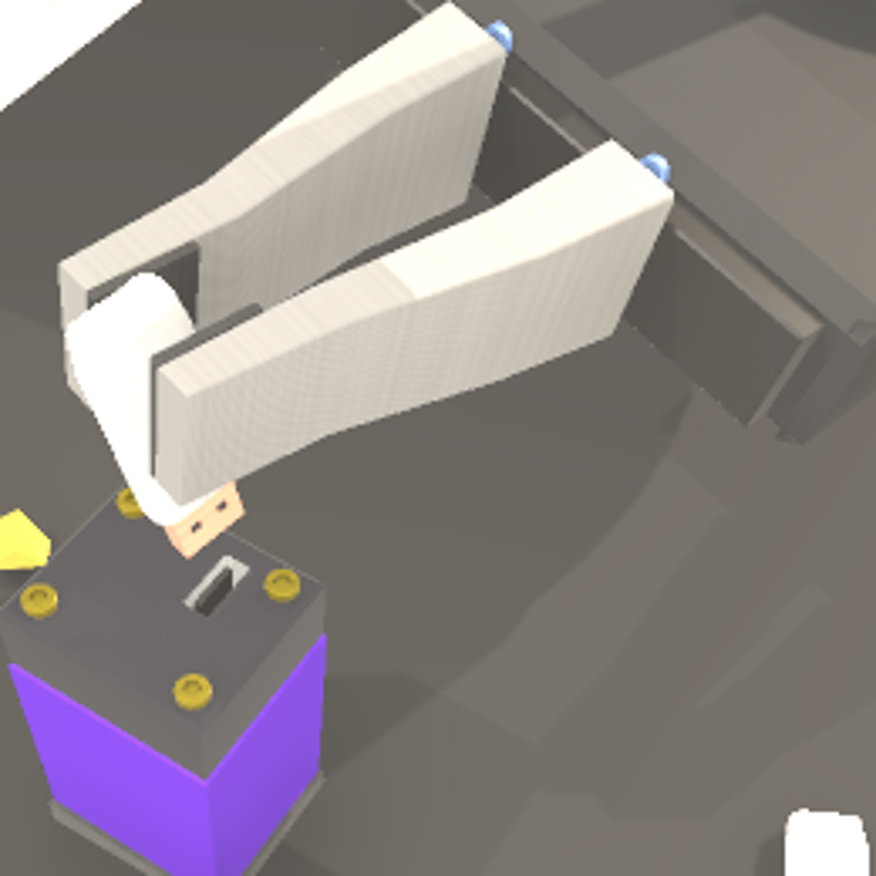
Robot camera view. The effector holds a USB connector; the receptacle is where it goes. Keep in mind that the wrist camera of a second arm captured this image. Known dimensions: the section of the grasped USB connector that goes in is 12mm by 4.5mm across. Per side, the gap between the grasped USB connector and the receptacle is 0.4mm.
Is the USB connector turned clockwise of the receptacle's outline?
Yes.

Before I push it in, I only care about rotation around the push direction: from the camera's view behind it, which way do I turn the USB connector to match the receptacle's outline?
Counterclockwise

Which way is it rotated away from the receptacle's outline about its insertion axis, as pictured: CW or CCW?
CW

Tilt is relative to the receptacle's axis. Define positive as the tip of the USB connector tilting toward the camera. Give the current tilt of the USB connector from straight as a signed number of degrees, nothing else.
-4

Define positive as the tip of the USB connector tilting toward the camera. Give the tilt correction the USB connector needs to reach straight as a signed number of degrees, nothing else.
4

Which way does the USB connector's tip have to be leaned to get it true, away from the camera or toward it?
Toward

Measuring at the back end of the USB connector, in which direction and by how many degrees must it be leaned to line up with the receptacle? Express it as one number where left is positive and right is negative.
-11°

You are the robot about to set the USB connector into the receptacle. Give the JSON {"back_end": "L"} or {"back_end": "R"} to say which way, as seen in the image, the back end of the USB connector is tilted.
{"back_end": "L"}

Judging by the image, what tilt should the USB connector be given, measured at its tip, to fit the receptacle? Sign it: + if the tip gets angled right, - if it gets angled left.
-11°
